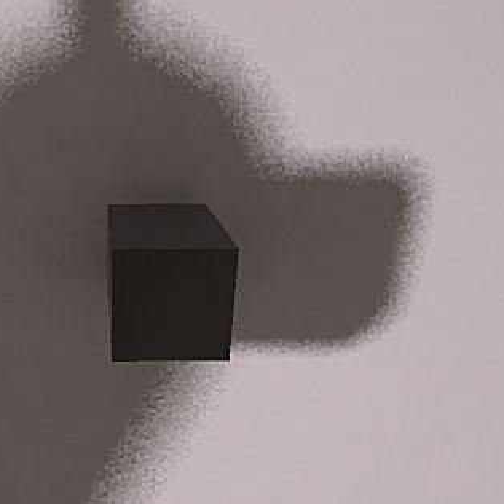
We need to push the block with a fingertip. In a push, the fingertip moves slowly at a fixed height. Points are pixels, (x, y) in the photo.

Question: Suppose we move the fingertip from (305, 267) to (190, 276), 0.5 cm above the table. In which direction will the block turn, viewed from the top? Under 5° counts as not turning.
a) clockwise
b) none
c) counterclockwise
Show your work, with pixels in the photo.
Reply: In the photo, it goes mostly left.
The center of mass is at (162, 275). Projected to the push's height, it's at (156, 255).
The push's line passes below the center of mass.
Pushing left, below the center of mass, turns it clockwise.
Answer: a
